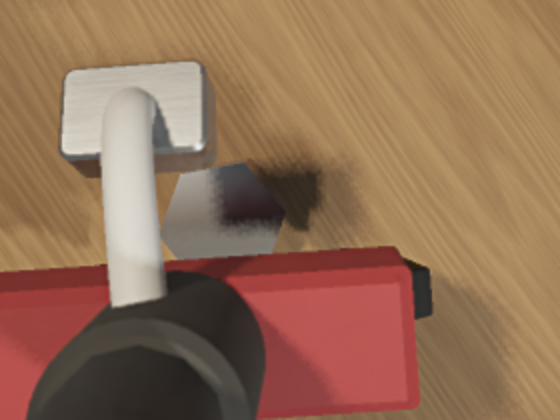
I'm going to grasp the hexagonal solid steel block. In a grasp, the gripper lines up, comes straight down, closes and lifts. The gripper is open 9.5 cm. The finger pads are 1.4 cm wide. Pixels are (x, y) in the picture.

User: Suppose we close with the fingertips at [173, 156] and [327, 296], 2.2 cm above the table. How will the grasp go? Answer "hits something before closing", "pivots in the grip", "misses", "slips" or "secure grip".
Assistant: secure grip
